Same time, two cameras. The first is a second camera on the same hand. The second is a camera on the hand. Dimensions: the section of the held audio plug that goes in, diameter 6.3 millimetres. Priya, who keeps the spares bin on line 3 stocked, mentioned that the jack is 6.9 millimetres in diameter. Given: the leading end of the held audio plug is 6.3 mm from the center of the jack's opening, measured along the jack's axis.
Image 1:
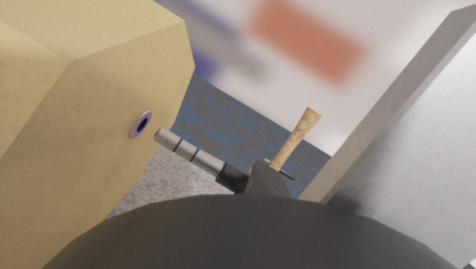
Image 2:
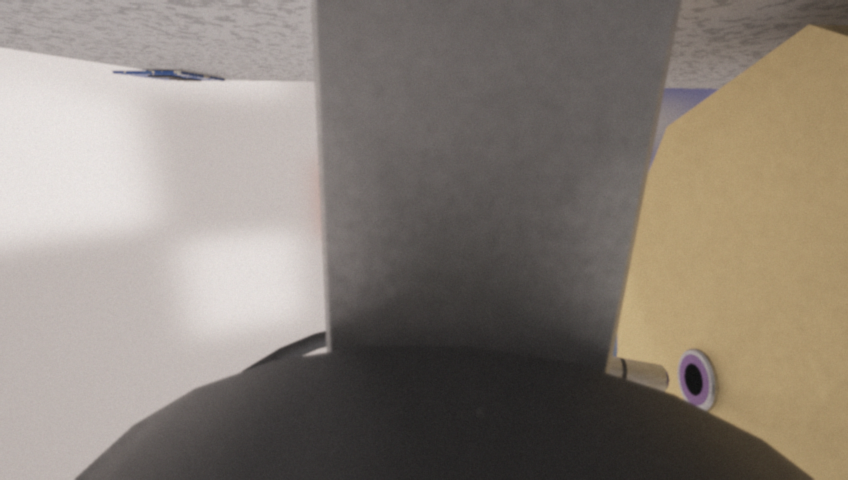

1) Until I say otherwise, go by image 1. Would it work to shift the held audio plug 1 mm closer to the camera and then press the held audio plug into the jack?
Not yet. That move goes the wrong way. Tilt the held audio plug's back end 6 degrees closer to the camera, pivoting on its tip. Shift the held audio plug 1 mm farther from the camera. Then slide it straight in.
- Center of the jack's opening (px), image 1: [142, 124]
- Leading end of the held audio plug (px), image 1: [156, 132]
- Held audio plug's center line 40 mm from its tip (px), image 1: [240, 183]
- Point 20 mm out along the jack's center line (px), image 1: [186, 151]
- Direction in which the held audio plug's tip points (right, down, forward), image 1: [-0.83, -0.54, -0.17]
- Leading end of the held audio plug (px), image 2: [664, 380]
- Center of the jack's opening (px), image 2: [693, 379]
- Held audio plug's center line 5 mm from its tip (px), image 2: [640, 375]
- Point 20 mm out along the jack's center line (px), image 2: [600, 371]
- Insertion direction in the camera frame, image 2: [1.00, 0.06, -0.08]
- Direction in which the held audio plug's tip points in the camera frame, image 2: [0.98, 0.14, -0.15]
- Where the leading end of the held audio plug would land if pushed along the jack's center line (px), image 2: [694, 382]
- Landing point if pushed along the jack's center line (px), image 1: [142, 124]
